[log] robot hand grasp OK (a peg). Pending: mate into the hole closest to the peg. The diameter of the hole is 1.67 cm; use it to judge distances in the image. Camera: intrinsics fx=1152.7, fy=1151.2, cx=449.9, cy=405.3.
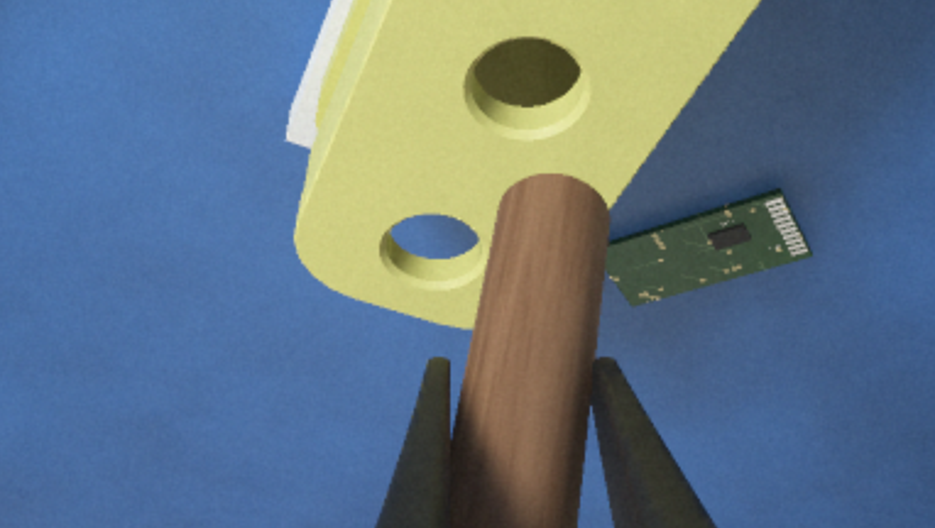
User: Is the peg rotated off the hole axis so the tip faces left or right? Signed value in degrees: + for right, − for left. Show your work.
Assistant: Tip at (554, 208)
50 mm back along its center line: (508, 506)
If it were straight, that would be at (557, 526)
The difference has a component of 48.7 px left
At about 9.14 px/mm, that's 48.7 / 9.14 = 5.3 mm
Its tail end leans asin(5.3 / 50) = 6° that way, so its tip points right
=> 6

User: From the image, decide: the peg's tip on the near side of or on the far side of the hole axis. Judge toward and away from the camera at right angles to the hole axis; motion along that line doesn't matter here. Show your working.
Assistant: Tip at (554, 208), hole at (527, 90)
Gap along the axis ≈ 23.2 mm
Pushed straight in, it lands at (554, 98)
Its miss has a component of 8.5 px to the far side
Scale that way ≈ 5.48 px/mm
Offset = 8.5 / 5.48 = 1.6 mm
=> Far side

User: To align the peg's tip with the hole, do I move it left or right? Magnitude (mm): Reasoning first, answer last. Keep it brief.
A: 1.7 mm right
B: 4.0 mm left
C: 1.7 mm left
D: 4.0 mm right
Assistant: Tip at (554, 208), hole at (527, 90)
Gap along the axis ≈ 23.2 mm
Pushed straight in, it lands at (554, 98)
Its miss has a component of 27.2 px right
Scale that way ≈ 6.79 px/mm
Offset = 27.2 / 6.79 = 4.0 mm
=> B

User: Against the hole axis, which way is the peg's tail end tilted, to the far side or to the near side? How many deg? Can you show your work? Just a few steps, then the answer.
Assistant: If it were straight, the peg would be seen about 44° from end-on
It's seen about 40° from end-on
Its tail end leans 44 - 40 = 4° to the near side, so its tip points to the far side
=> Near side, 4°

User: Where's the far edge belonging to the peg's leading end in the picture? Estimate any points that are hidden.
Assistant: (554, 239)

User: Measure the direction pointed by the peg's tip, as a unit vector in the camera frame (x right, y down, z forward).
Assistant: [0.16, -0.76, 0.63]

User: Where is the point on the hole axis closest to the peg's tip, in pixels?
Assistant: (525, 200)

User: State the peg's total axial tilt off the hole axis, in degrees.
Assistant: 7°
